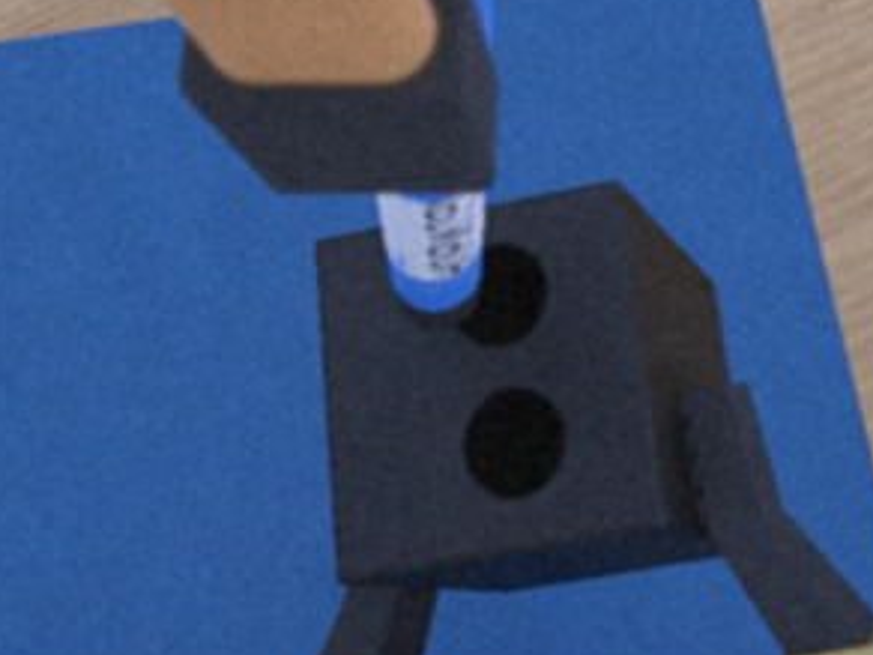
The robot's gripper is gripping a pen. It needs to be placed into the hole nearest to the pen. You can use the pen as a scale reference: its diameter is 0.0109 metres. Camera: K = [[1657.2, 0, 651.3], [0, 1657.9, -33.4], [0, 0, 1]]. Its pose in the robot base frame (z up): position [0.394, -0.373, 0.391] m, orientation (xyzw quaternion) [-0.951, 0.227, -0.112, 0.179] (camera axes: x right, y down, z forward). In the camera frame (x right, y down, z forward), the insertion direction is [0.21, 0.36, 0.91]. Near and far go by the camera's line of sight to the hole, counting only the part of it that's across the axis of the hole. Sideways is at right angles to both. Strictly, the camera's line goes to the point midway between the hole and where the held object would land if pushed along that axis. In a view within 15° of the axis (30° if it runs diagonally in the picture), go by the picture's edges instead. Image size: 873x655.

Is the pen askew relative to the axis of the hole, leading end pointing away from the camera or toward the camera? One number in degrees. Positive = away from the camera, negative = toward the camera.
15

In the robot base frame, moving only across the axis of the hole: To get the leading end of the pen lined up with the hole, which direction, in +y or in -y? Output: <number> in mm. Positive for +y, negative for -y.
0

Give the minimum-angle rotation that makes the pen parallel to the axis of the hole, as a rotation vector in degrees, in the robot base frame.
[-8, -16, 0]

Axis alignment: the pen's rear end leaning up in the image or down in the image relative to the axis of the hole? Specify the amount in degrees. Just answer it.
up, 10°

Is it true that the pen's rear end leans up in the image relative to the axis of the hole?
yes

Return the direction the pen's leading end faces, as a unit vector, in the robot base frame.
[0.03, 0.00, -1.00]

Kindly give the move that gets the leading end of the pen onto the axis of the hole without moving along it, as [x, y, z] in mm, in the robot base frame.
[4.0, -0.2, 1.3]

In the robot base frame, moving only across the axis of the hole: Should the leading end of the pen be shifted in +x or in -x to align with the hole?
+x

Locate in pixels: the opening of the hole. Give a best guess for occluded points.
(496, 294)

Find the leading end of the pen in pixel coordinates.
(437, 290)

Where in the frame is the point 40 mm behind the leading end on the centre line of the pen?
(432, 215)

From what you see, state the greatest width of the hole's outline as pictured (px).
104 px

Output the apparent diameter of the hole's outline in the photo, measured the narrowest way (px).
95 px

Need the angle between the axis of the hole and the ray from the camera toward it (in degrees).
20°

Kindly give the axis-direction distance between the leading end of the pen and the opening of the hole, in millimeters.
14 mm

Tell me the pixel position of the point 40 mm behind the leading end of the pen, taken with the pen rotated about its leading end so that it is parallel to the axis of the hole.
(317, 223)

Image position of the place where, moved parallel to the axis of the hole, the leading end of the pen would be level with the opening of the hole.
(469, 307)
